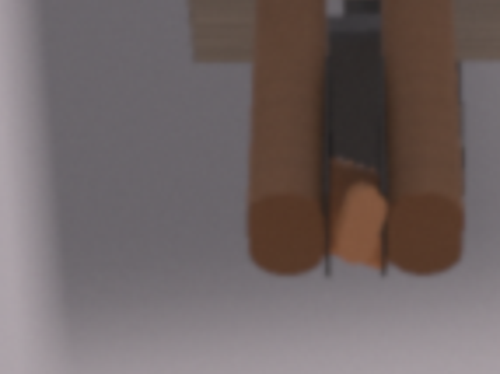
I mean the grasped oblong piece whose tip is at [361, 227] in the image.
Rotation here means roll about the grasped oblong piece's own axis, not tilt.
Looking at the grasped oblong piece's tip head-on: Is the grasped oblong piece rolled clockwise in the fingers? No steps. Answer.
yes
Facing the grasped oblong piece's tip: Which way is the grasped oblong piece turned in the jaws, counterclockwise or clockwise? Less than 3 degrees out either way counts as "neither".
clockwise
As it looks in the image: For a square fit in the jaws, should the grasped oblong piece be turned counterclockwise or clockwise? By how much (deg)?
counterclockwise, 18 degrees
